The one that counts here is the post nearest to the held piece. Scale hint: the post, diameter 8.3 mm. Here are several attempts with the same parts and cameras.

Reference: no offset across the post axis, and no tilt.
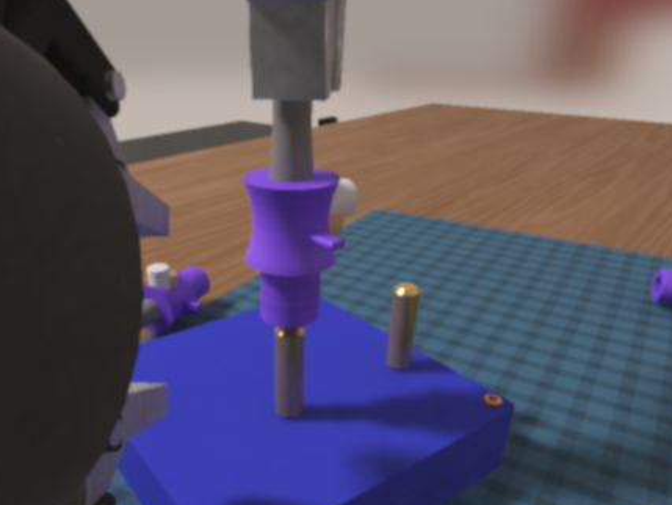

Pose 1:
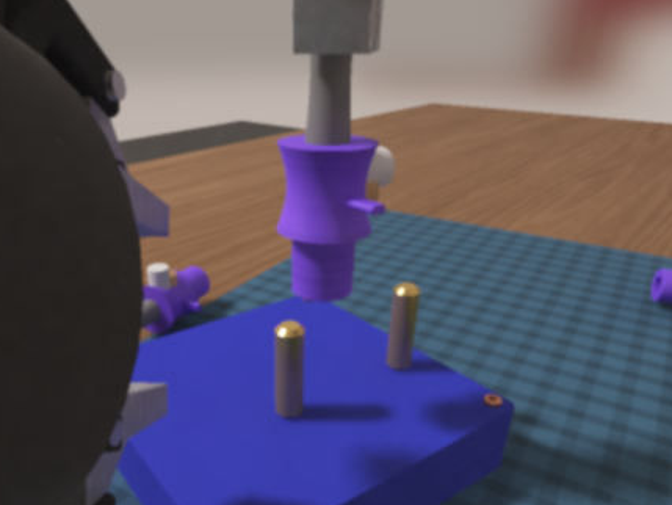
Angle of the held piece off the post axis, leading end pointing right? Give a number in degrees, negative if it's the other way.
0
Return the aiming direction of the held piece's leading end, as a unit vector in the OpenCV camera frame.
[0.01, 0.89, 0.46]

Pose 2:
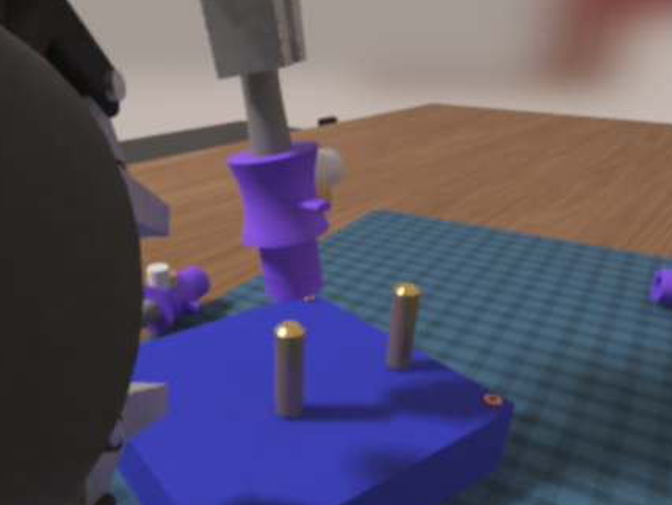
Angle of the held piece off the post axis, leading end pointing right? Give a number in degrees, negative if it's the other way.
+10
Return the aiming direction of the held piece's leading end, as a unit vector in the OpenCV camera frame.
[0.17, 0.88, 0.44]

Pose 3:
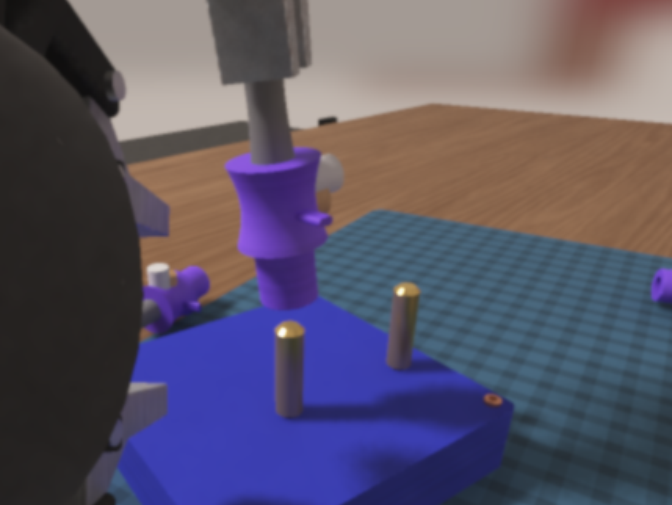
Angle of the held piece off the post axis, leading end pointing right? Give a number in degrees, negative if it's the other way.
+7
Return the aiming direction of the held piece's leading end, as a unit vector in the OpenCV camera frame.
[0.12, 0.86, 0.49]
